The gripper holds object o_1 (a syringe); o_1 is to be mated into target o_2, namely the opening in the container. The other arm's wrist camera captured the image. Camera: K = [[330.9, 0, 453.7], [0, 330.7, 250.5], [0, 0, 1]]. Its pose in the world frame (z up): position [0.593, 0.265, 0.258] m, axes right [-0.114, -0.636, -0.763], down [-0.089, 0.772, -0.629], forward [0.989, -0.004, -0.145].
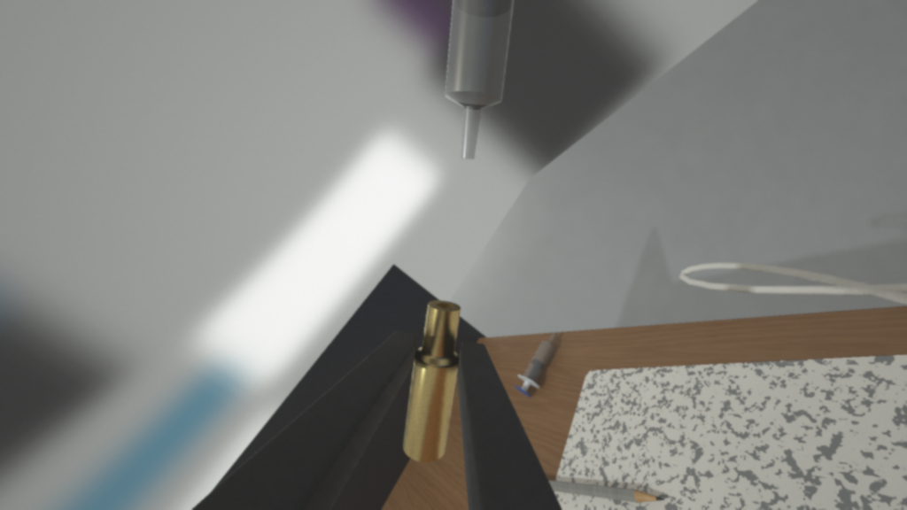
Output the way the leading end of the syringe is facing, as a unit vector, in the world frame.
[0.15, 0.81, -0.57]

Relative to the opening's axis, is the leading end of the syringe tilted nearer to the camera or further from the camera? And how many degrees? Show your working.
Leading end at (467, 158)
30 mm back along its center line: (476, 63)
If it were straight, that would be at (480, 67)
The difference has a component of 3.3 px nearer to the camera
At about 1.26 px/mm, that's 3.3 / 1.26 = 2.6 mm
Its back end leans asin(2.6 / 30) = 5° that way, so its leading end points further from the camera
Answer: further, 5°

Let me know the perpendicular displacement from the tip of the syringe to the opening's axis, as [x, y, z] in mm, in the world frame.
[1.4, 0.1, 0.4]

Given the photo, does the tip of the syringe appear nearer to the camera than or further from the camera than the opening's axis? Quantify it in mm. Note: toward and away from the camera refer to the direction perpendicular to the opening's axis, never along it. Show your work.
Leading end at (467, 158), opening at (444, 305)
Gap along the axis ≈ 54.0 mm
Pushed straight in, it lands at (445, 306)
Its miss has a component of 1.1 px nearer to the camera
Scale that way ≈ 0.84 px/mm
Offset = 1.1 / 0.84 = 1.3 mm
Answer: nearer, 1.3 mm

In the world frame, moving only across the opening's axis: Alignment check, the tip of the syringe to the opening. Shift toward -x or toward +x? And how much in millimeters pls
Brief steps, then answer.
Move to the right ≈ -0.5 mm, along [-0.12, -0.52, -0.85]
Move further from the camera ≈ 1.3 mm, along [0.99, -0.13, -0.07]
x: -0.5 × -0.12 + 1.3 × 0.99 = 1.3 mm
Answer: +x, 1.3 mm

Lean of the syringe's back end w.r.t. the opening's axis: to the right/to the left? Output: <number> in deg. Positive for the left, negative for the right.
3

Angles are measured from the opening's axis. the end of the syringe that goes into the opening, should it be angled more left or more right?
left

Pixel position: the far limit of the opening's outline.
(444, 303)

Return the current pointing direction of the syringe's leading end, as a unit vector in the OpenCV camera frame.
[-0.10, 0.97, 0.23]
